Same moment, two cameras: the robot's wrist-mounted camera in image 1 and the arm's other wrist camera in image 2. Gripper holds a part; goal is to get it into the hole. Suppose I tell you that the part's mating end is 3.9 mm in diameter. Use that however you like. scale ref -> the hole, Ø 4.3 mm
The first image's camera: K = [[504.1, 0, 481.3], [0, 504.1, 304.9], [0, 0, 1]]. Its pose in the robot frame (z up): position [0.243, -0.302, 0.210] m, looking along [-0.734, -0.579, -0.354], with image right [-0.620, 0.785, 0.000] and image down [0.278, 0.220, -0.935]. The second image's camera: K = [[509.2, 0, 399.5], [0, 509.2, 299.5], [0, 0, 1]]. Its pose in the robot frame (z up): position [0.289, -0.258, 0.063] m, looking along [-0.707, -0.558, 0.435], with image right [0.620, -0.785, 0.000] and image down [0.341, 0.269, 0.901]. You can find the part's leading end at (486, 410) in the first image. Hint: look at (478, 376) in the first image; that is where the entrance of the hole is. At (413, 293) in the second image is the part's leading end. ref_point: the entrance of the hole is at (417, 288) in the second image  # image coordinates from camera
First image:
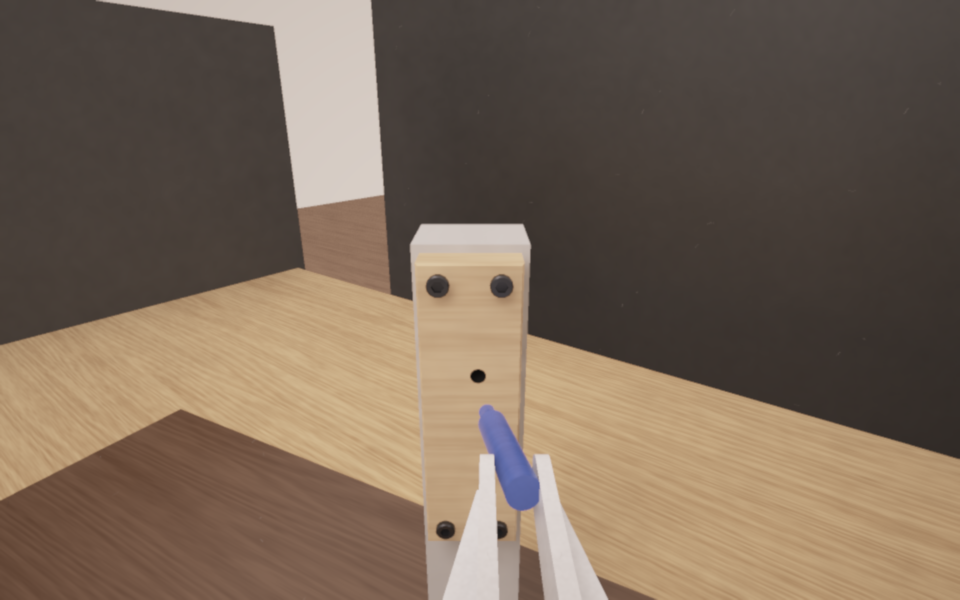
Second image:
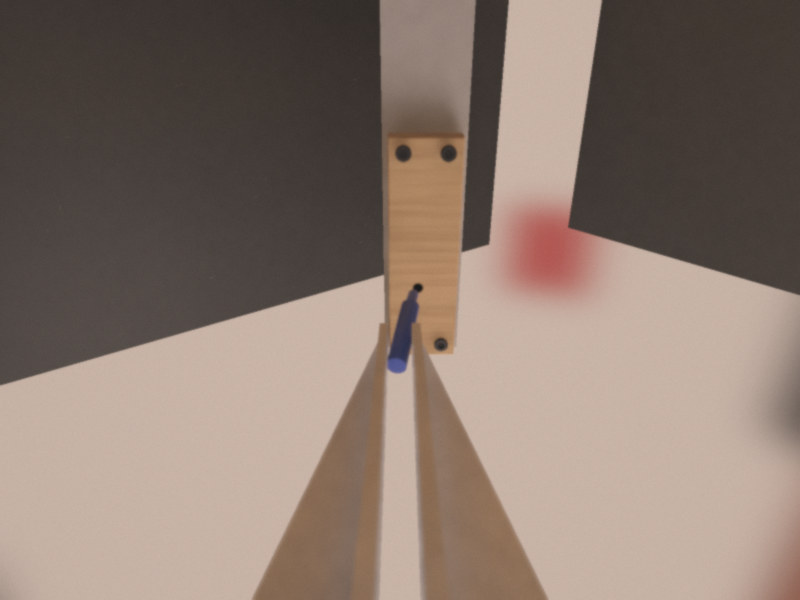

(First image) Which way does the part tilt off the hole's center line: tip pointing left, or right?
Left
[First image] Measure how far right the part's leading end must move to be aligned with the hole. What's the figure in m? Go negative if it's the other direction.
-0.0021
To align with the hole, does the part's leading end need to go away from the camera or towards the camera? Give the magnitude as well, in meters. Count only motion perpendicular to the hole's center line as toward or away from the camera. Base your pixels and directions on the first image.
Towards, 0.0032 m
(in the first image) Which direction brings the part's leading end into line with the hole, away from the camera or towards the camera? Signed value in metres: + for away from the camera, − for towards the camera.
-0.0032
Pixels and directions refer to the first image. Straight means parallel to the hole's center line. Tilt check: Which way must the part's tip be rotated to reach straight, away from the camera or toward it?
The tip must be rotated 11.4° toward the camera.
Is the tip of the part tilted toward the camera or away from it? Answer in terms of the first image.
away
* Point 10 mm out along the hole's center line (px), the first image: (477, 396)
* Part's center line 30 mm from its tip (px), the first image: (513, 469)
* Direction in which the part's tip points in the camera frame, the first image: [-0.16, -0.16, 0.97]
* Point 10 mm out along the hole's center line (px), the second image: (418, 299)
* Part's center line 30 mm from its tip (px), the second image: (400, 347)
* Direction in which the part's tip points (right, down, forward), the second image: [0.16, -0.60, 0.79]
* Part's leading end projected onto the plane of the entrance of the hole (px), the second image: (412, 280)
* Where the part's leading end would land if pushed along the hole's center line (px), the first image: (485, 386)
